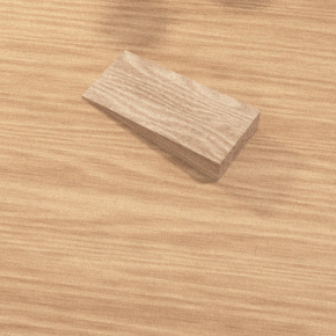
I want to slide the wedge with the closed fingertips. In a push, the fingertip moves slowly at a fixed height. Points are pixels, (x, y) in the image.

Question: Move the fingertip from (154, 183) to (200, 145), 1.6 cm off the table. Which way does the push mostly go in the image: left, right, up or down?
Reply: right

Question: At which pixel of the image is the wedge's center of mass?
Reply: (186, 118)

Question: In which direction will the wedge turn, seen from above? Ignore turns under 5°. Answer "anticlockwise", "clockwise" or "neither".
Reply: anticlockwise
